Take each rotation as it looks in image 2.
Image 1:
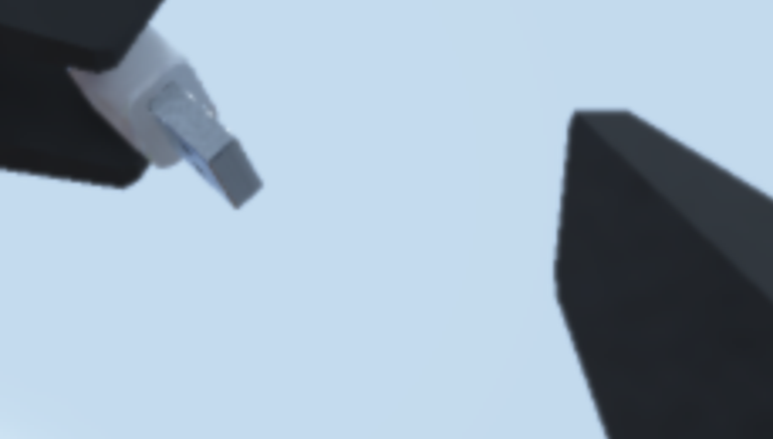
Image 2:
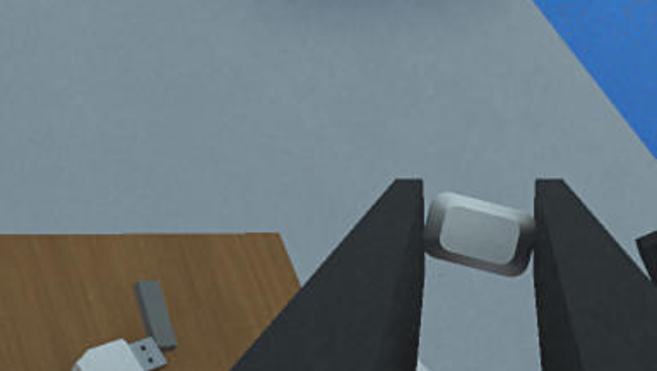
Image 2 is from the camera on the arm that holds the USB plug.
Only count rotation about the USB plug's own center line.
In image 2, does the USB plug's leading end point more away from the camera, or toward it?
Away
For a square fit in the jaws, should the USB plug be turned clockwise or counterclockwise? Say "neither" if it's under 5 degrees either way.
Counterclockwise
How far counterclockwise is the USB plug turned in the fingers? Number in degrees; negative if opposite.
-15
